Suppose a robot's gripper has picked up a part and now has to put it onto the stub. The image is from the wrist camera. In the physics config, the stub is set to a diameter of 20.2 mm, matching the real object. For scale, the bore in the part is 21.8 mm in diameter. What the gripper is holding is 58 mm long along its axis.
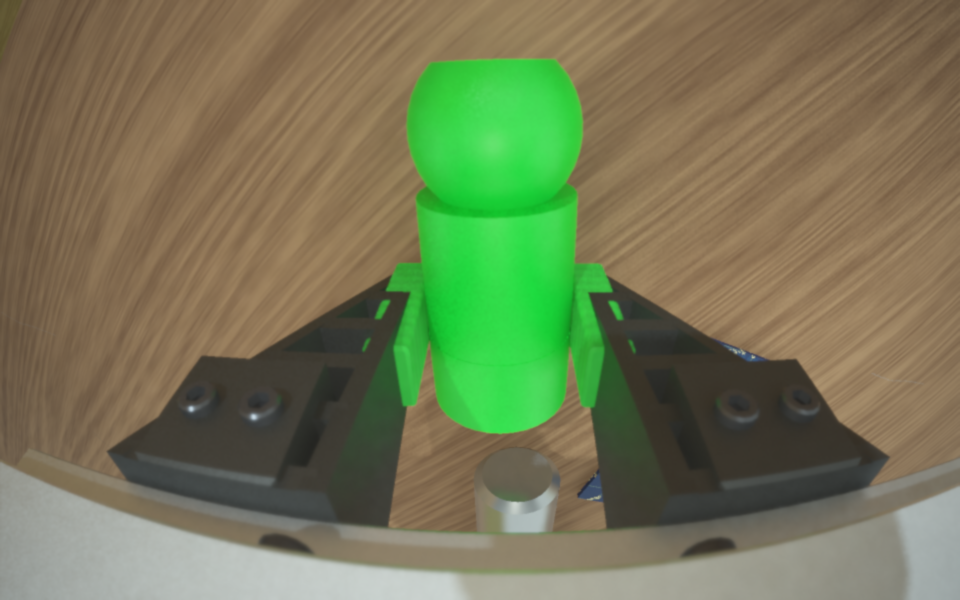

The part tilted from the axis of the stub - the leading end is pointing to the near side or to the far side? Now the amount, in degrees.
2 degrees to the near side
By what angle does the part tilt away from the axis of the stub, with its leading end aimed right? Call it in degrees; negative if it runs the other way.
1
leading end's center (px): (500, 387)
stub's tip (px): (517, 473)
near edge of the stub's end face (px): (516, 502)
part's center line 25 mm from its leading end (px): (498, 269)
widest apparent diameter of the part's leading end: 129 px
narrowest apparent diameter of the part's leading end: 83 px
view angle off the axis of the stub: 38 degrees
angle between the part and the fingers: 92 degrees
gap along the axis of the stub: 27 mm
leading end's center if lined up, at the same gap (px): (521, 387)
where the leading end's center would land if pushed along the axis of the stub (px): (500, 474)
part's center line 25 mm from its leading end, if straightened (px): (500, 271)
